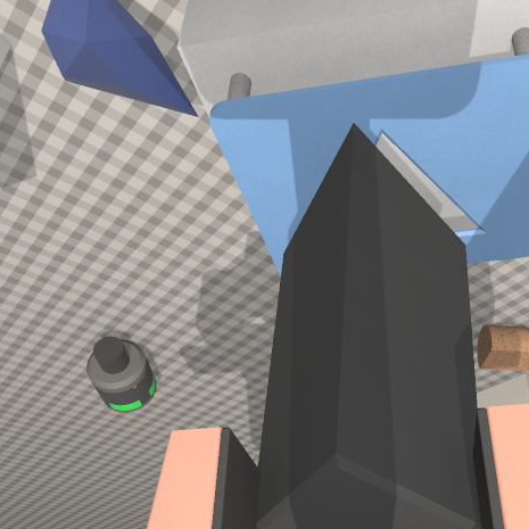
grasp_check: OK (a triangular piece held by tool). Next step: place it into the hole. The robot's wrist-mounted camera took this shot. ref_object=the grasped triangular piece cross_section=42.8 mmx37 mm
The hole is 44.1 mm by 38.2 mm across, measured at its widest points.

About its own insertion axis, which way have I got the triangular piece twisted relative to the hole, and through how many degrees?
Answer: Clockwise, through 3 degrees.
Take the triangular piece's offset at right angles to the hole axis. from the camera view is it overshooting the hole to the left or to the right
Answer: to the left
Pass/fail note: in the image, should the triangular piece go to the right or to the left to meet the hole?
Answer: To the right
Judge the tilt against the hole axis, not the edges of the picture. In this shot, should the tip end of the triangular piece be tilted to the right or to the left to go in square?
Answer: It should be tilted to the left.
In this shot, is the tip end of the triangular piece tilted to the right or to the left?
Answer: It's tilted to the right.
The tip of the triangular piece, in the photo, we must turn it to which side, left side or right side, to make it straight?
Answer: left
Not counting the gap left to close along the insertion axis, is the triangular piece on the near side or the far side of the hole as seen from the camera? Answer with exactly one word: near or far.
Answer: near
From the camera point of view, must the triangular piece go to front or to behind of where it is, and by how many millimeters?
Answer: To behind, 22.3 mm
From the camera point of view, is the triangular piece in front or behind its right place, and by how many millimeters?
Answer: In front, 22.3 mm
